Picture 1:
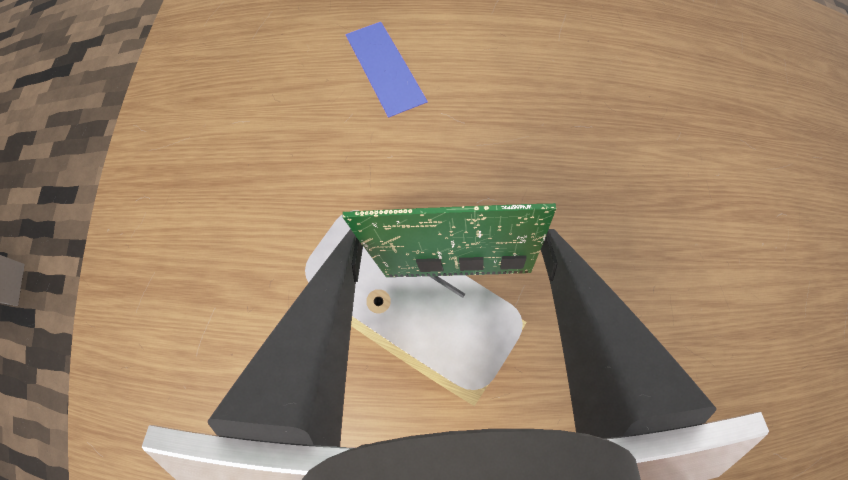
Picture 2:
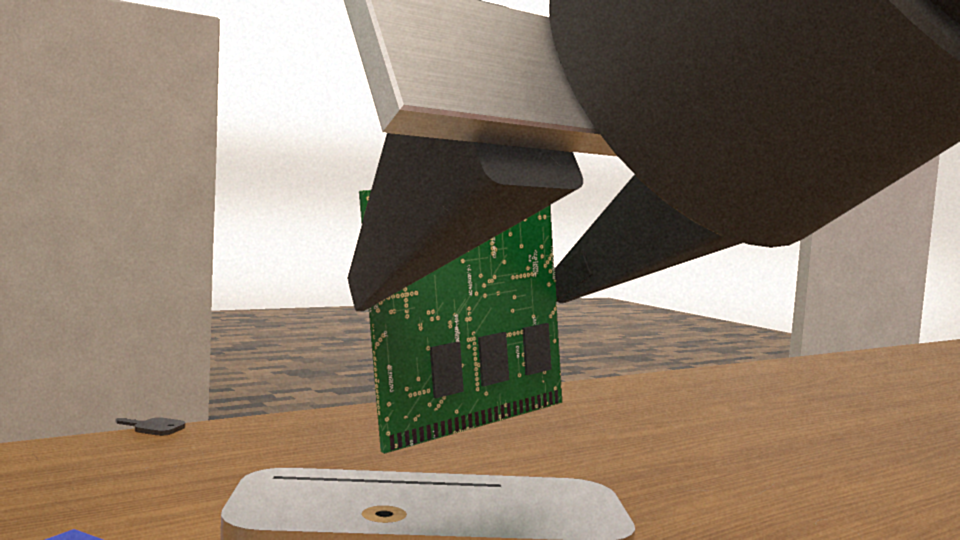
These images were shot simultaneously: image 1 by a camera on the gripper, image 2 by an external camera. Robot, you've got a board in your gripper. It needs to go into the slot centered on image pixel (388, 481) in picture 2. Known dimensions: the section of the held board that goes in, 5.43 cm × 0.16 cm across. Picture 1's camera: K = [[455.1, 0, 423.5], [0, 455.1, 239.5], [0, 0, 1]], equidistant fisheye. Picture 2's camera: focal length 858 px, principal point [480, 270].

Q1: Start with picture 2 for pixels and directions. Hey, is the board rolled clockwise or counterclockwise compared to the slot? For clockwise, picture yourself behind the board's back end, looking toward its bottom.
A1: Counterclockwise

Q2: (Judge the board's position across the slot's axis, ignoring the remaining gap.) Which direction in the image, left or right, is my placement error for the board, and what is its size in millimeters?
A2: Right, 21 mm

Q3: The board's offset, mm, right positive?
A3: 21 mm

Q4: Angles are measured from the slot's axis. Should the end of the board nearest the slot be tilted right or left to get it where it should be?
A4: left

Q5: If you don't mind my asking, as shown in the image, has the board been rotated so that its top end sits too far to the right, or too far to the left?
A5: Its top end sits 7° too far to the left.

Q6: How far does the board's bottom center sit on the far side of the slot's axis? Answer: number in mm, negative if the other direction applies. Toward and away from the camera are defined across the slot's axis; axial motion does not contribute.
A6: +4
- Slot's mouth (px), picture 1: [407, 259]
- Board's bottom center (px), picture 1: [458, 273]
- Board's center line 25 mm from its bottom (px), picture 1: [454, 252]
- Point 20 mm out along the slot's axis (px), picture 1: [405, 246]
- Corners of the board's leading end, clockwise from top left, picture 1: [388, 273], [528, 269], [529, 273], [388, 277]
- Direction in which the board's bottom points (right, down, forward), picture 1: [0.11, 0.34, 0.93]
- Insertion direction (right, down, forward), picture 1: [0.00, 0.28, 0.96]
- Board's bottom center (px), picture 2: [478, 426]
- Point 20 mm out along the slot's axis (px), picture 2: [392, 400]
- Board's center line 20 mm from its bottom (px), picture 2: [472, 346]
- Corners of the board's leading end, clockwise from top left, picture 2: [383, 451], [556, 402], [560, 403], [386, 453]
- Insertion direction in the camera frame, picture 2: [-0.06, 0.99, 0.09]
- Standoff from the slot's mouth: 14 mm
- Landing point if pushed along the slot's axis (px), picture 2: [475, 480]
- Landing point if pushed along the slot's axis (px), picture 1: [455, 280]
